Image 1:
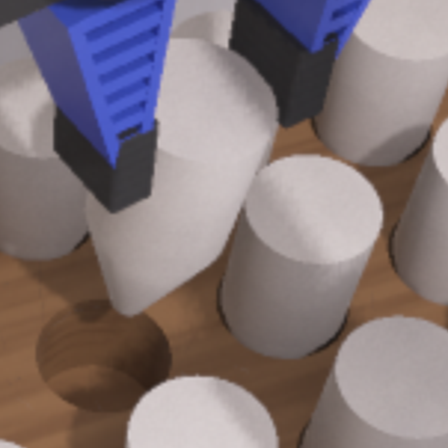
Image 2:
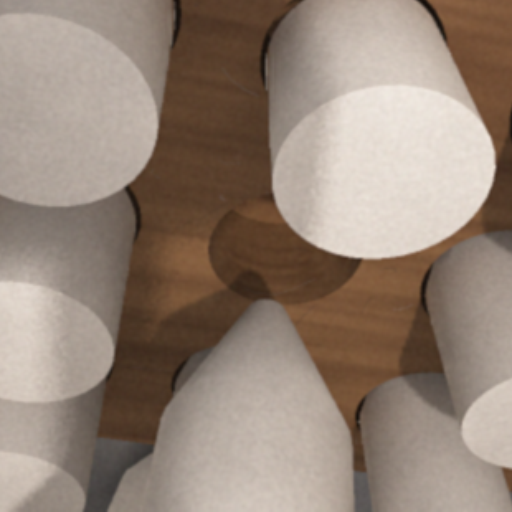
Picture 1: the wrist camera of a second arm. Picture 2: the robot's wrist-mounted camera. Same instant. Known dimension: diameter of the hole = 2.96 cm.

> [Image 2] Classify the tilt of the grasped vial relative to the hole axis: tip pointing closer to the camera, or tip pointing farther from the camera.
farther
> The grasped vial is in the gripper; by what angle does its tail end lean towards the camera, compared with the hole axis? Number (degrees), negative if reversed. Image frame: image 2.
4
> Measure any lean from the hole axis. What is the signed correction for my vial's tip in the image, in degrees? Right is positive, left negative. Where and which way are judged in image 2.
-6°
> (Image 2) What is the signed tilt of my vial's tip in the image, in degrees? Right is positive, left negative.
6°
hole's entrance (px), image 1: (103, 355)
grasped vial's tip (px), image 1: (127, 301)
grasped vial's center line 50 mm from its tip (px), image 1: (192, 115)
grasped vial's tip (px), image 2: (266, 314)
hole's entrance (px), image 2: (285, 251)
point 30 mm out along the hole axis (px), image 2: (295, 388)
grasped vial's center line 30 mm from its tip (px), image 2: (251, 473)
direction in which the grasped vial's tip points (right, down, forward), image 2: [0.11, -0.50, 0.86]
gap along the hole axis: 15.4 mm
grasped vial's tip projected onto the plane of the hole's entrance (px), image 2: (264, 250)
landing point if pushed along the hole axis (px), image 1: (119, 347)
